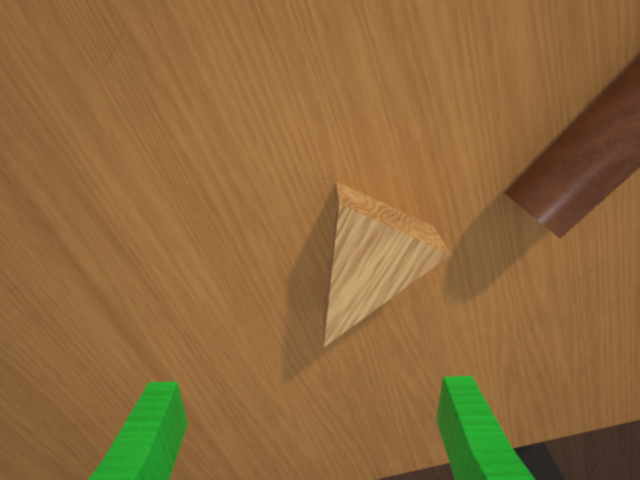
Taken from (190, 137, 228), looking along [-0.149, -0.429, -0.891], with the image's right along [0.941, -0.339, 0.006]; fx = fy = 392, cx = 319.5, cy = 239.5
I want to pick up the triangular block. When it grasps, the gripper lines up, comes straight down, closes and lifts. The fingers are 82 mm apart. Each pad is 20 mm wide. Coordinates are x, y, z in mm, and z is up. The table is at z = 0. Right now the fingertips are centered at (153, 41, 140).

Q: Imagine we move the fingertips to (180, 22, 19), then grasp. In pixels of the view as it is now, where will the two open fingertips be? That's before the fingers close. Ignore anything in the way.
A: (299, 248) and (434, 245)

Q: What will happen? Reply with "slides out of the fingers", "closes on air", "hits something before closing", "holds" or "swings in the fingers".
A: hits something before closing

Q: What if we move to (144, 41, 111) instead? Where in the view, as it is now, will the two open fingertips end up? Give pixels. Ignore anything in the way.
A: (185, 347) and (396, 343)
